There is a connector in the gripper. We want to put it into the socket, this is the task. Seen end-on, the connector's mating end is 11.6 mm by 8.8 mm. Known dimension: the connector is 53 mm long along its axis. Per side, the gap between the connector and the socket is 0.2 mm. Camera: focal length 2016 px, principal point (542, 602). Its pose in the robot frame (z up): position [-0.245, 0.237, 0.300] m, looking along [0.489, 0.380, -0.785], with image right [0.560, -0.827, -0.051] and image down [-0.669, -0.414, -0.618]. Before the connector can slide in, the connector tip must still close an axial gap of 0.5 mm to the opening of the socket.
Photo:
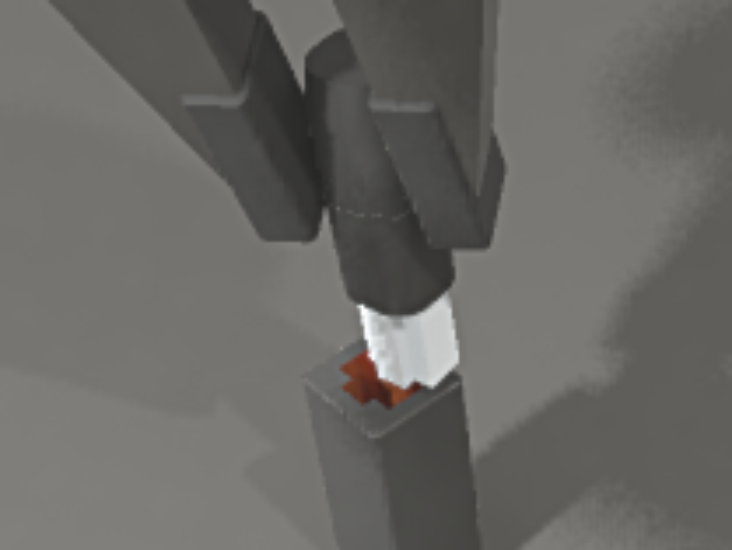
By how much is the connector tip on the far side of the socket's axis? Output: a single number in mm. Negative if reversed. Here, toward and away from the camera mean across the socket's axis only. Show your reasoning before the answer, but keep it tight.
Lower end at (415, 361), socket at (381, 376)
Gap along the axis ≈ 0.5 mm
Pushed straight in, it lands at (415, 364)
Its miss has a component of 7.3 px to the far side
Scale that way ≈ 4.81 px/mm
Offset = 7.3 / 4.81 = 1.5 mm
Final answer: 1.5
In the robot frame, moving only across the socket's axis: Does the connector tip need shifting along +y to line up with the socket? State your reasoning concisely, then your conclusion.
Move right ≈ -5.2 mm, along [0.68, -0.73, 0.00]
Move to the far side ≈ -1.5 mm, along [0.73, 0.68, 0.00]
y: -5.2 × -0.73 + -1.5 × 0.68 = 2.8 mm
Final answer: yes
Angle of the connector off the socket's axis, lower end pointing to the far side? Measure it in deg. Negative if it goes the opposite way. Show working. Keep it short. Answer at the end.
Lower end at (415, 361)
50 mm back along its center line: (360, 74)
If it were straight, that would be at (376, 84)
The difference has a component of 12.7 px to the far side
At about 4.82 px/mm, that's 12.7 / 4.82 = 2.6 mm
Its back end leans asin(2.6 / 50) = 3° that way, so its lower end points to the near side
Final answer: -3
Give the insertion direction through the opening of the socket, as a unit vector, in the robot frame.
[0.00, 0.00, -1.00]
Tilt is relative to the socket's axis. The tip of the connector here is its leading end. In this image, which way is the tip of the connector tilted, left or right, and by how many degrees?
Right, 2 degrees
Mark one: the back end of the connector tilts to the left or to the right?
left
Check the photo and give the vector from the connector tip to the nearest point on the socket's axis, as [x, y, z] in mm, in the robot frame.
[-4.7, 2.8, 0.0]
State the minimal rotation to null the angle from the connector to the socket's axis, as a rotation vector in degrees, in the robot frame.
[4, -1, 0]
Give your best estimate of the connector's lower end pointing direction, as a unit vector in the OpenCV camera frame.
[0.09, 0.65, 0.75]
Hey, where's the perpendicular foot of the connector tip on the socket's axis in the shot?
(381, 374)
